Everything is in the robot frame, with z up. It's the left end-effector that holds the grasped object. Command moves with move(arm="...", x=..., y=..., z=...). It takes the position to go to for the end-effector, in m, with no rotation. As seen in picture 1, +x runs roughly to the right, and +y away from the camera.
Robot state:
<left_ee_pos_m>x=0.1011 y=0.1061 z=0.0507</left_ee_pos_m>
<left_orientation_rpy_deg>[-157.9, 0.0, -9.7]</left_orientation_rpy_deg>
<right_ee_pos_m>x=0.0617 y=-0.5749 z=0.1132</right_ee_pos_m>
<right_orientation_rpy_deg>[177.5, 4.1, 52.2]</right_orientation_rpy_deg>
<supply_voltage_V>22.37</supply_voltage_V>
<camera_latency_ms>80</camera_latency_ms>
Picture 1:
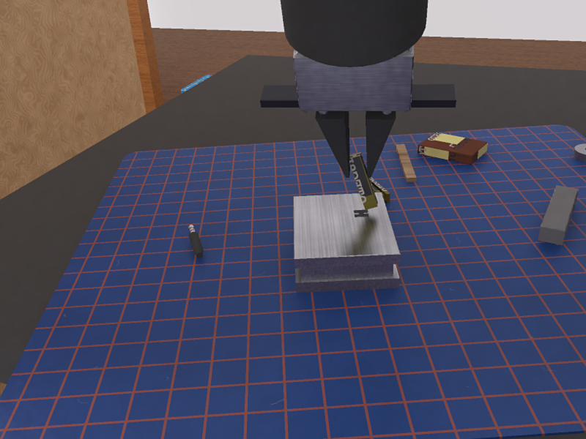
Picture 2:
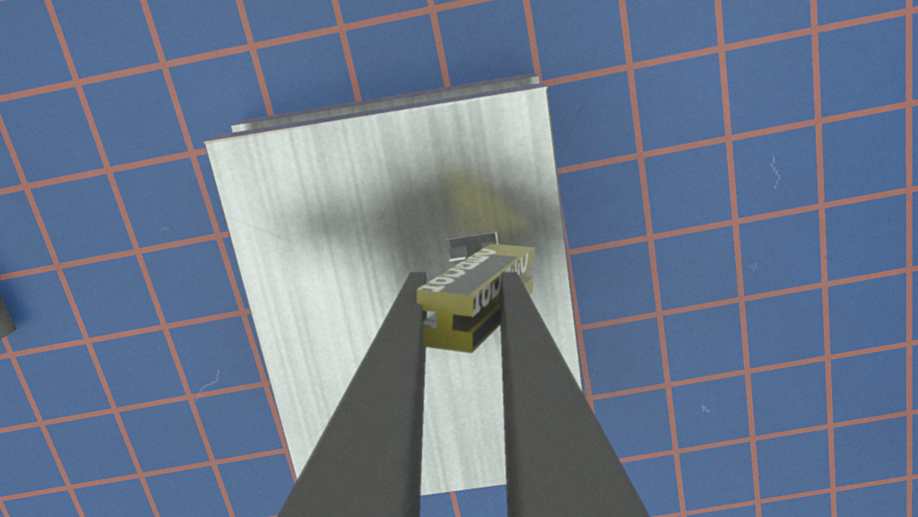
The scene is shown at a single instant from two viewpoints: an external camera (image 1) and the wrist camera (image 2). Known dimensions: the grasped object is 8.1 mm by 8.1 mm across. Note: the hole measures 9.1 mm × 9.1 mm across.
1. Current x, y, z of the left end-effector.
x=0.1011 y=0.1061 z=0.0507

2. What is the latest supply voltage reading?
22.37 V

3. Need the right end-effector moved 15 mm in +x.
move(arm="right", x=0.0767, y=-0.5749, z=0.1132)
